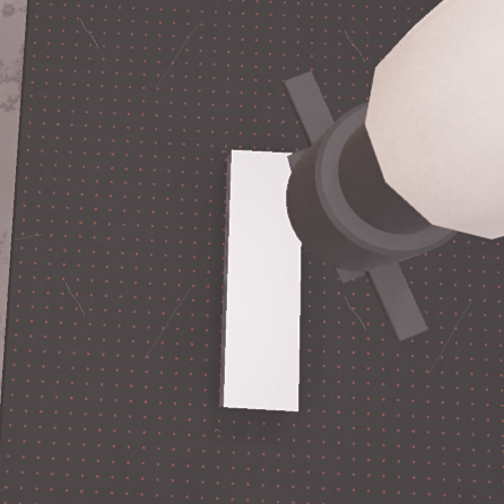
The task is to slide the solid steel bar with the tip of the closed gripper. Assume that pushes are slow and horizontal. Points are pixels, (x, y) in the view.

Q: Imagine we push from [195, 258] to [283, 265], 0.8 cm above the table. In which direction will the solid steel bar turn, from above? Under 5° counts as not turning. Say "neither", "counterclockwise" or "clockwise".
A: clockwise

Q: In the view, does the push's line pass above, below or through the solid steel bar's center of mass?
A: Above it

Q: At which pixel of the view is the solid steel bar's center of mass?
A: [261, 278]

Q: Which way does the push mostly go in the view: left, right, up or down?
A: right
